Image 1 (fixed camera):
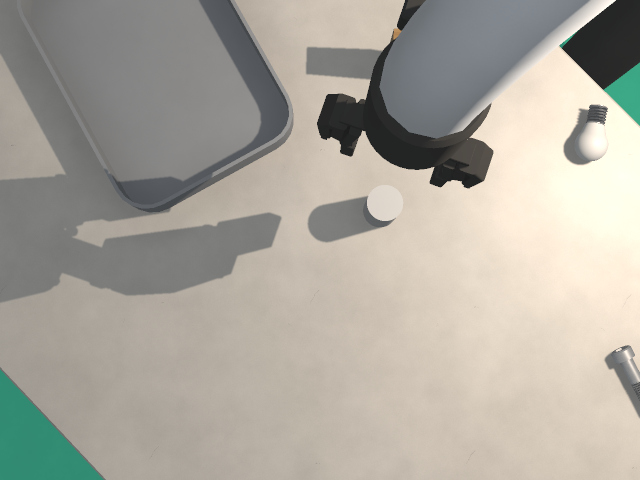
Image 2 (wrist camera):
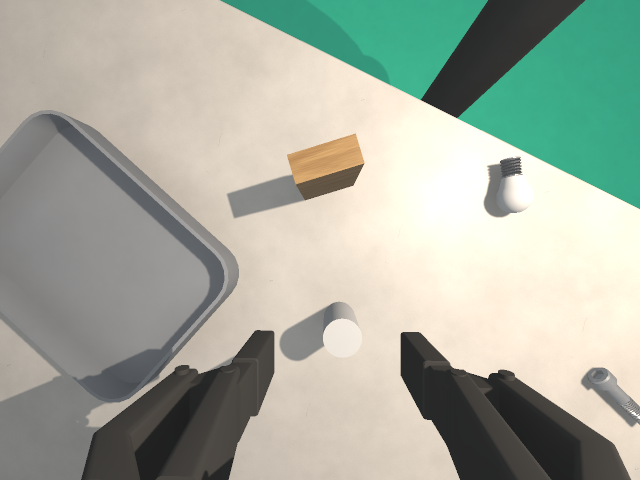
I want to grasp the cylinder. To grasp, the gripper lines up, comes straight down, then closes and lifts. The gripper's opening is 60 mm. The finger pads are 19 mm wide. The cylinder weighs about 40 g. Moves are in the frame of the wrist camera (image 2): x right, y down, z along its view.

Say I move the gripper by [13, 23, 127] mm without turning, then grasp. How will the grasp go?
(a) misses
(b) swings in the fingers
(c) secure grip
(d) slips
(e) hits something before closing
c
